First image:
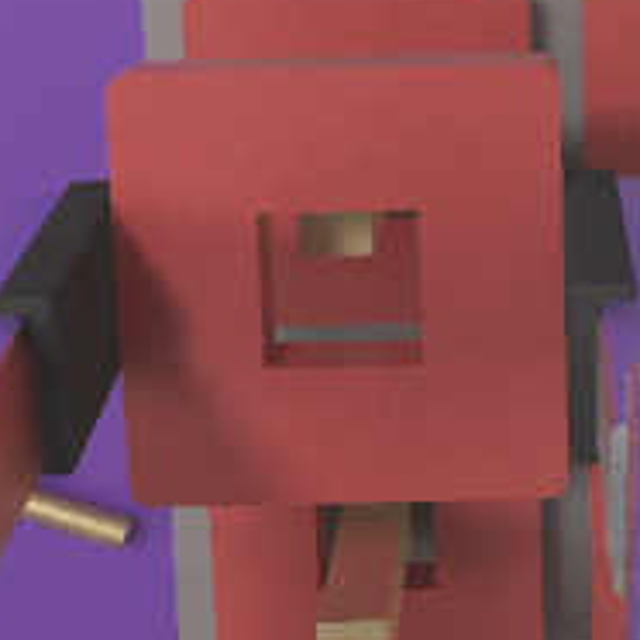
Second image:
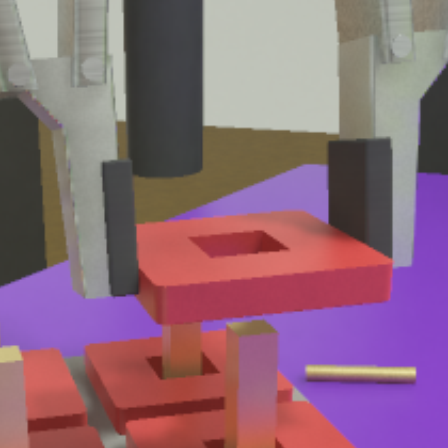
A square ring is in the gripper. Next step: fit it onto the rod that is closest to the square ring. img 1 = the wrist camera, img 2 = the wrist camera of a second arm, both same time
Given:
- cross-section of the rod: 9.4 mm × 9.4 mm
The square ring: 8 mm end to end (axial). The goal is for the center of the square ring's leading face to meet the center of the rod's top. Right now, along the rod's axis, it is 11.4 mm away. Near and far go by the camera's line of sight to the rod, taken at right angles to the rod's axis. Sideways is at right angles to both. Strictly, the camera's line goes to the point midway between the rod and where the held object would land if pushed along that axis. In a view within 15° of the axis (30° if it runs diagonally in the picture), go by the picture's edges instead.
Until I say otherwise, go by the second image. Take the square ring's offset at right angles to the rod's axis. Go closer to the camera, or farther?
Closer.

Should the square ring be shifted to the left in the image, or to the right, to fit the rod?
It should be shifted to the right.

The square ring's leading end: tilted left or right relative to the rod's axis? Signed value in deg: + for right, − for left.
0

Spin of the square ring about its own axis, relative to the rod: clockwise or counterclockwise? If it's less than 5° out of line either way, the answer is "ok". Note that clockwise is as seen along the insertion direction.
ok

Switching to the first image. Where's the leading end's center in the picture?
(348, 267)

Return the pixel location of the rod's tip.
(334, 219)

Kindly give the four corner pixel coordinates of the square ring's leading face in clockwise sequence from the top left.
(122, 61), (557, 50), (565, 466), (147, 475)

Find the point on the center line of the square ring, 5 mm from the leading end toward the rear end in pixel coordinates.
(343, 280)

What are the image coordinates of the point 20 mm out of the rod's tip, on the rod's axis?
(313, 268)

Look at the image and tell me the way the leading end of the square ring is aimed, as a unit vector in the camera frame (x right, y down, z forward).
[0.00, -0.13, 0.99]

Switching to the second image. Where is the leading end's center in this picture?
(237, 278)

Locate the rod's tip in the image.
(252, 327)

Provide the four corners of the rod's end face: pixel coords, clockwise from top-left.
(226, 323), (264, 319), (279, 332), (239, 336)

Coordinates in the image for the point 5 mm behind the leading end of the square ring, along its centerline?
(237, 257)

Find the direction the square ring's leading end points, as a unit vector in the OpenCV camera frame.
[0.05, 0.93, 0.37]

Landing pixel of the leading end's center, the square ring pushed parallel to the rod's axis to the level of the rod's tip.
(236, 325)

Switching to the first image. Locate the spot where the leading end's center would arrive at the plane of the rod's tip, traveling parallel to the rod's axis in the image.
(358, 239)
